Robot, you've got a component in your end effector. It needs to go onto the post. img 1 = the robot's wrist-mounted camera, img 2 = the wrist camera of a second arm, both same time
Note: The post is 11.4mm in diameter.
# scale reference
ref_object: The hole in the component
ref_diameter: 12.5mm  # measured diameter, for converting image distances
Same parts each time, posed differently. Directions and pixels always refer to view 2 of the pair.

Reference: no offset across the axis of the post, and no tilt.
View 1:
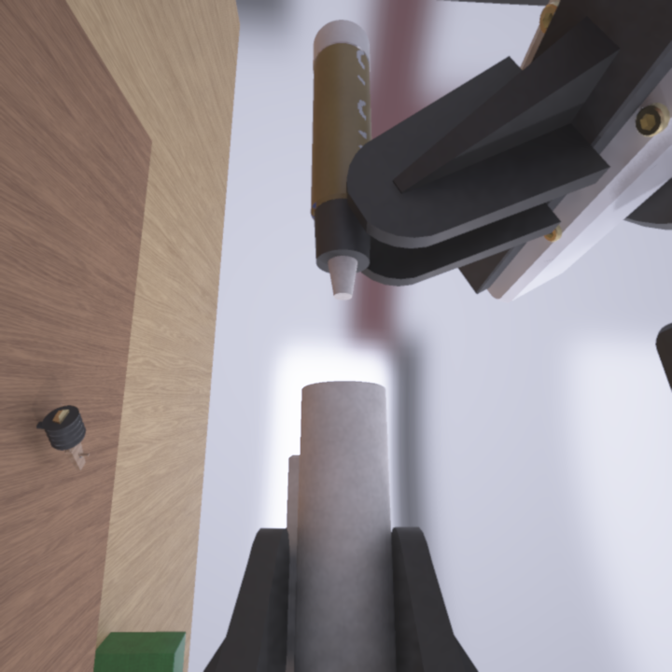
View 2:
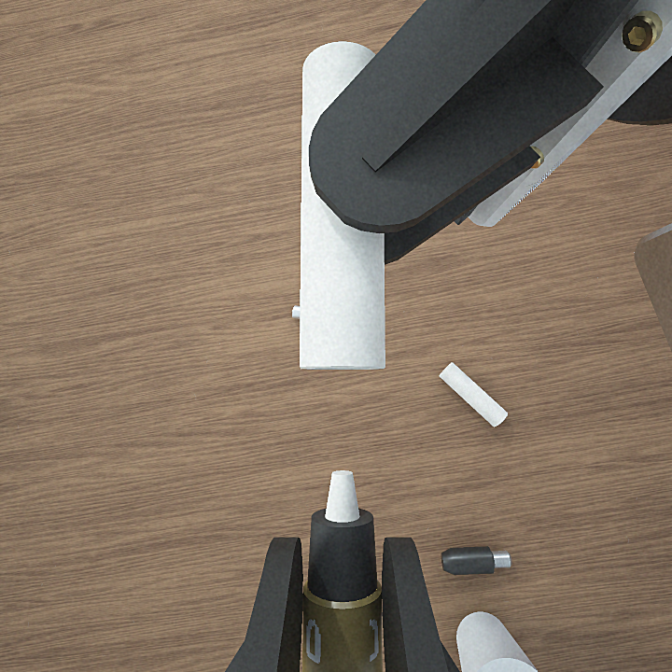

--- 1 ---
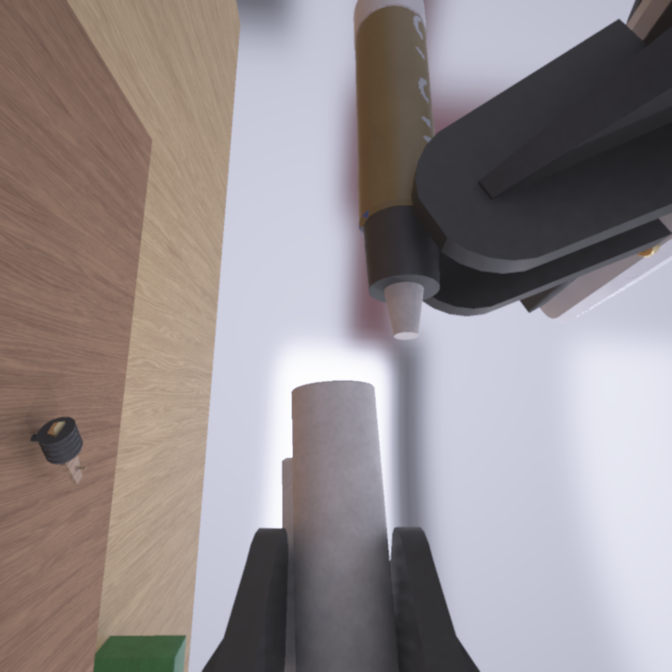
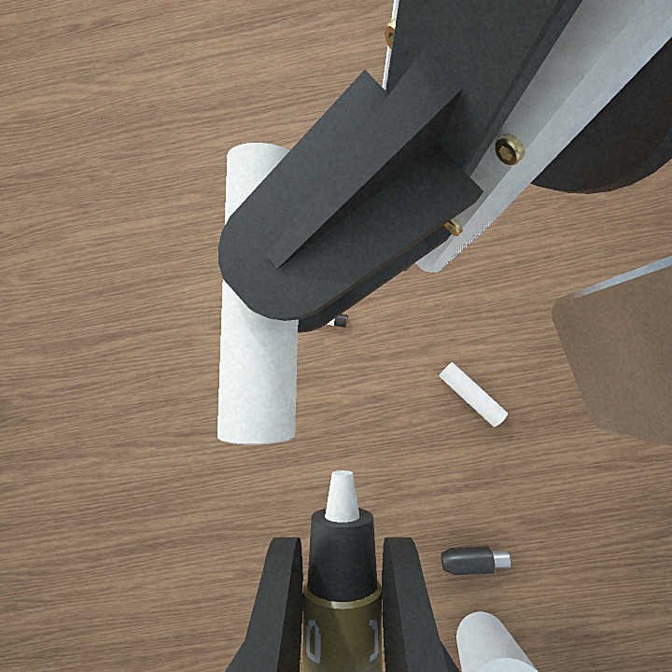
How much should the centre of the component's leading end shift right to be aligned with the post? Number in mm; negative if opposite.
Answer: +15.2

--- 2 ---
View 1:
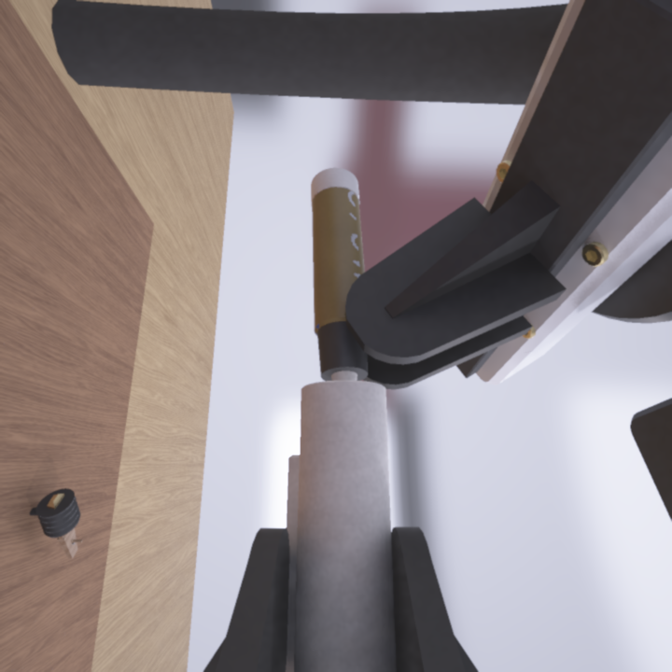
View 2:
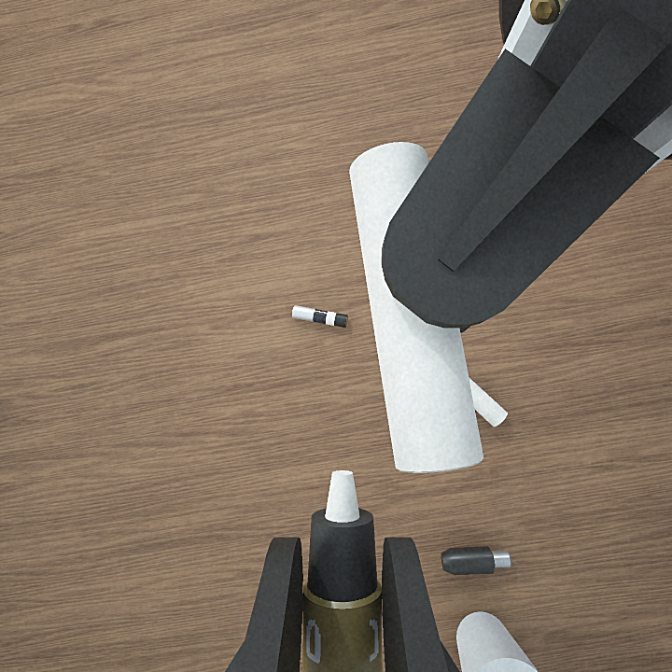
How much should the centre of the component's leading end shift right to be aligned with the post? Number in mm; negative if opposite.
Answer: -16.1
